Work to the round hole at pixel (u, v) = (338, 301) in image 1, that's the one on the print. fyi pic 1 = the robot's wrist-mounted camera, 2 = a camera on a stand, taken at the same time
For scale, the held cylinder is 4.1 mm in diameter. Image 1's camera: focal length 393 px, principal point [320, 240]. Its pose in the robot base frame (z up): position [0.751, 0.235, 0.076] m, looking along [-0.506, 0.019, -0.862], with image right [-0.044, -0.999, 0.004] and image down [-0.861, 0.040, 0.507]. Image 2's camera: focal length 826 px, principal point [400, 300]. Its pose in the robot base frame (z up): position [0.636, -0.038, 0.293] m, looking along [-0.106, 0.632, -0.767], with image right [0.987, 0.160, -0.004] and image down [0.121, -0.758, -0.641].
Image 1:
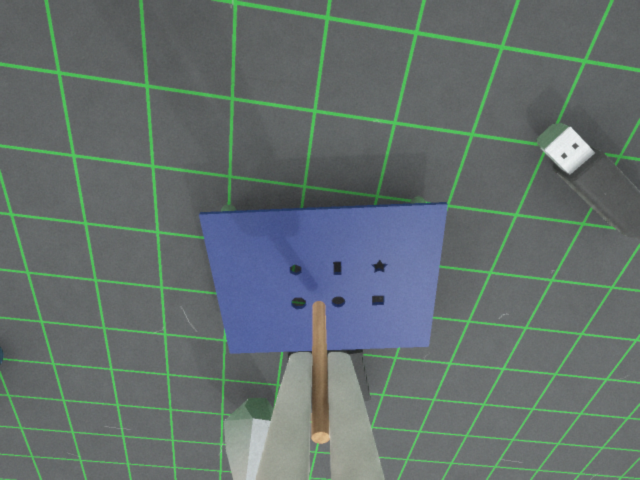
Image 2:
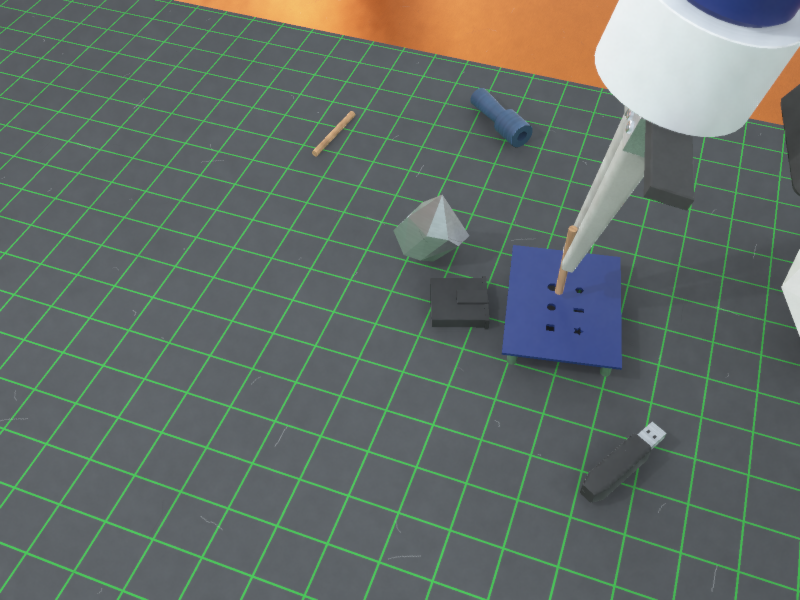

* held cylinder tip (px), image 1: [318, 306]
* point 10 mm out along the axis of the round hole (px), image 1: [339, 322]
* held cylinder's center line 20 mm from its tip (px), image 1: [319, 353]
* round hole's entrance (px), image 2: [551, 306]
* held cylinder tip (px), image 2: [558, 291]
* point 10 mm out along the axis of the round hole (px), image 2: [554, 294]
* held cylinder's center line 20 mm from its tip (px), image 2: [565, 264]
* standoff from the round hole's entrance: 5.0 mm
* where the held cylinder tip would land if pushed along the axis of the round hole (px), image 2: [557, 298]
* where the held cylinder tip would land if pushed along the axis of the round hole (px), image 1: [318, 296]

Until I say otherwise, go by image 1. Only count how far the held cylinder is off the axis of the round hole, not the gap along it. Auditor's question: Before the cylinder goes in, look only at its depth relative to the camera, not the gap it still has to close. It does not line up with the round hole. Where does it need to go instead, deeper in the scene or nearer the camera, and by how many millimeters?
Deeper in the scene, 2.7 mm

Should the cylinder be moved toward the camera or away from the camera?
away from the camera

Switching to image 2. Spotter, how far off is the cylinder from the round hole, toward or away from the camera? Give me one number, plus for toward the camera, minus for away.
-6.6 mm
